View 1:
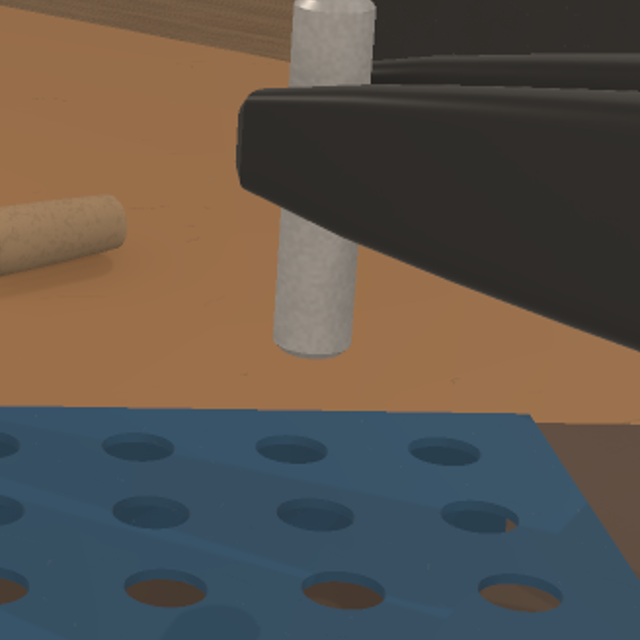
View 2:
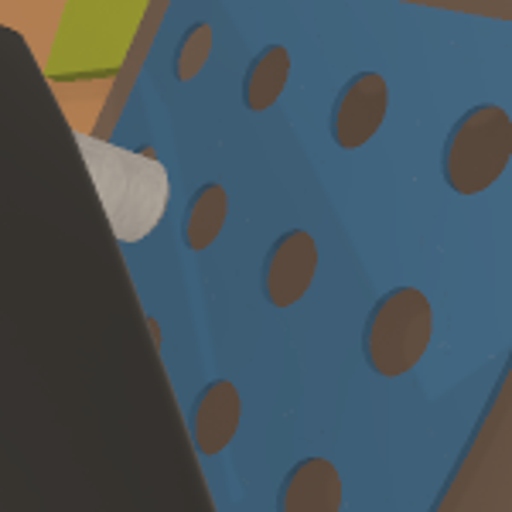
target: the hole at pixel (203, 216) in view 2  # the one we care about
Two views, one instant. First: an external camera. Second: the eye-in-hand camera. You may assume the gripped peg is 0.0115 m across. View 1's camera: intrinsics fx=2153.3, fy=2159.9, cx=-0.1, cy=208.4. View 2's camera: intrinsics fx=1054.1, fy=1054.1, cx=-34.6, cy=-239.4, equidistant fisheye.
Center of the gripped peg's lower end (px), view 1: (311, 348)
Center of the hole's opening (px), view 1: (151, 512)
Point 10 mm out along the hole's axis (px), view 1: (153, 450)
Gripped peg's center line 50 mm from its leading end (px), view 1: (334, 16)
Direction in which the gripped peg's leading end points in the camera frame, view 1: [-0.02, 0.96, 0.29]
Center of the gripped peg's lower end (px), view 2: (147, 203)
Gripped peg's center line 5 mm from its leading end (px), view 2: (117, 193)
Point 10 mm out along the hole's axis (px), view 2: (155, 200)
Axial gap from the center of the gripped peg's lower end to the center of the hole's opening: 26 mm
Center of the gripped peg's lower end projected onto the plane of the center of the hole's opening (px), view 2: (288, 248)
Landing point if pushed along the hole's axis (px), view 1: (300, 507)

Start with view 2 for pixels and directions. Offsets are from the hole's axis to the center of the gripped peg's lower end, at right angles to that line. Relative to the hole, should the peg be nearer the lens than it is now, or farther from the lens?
Farther

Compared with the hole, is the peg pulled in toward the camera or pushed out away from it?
Pulled in
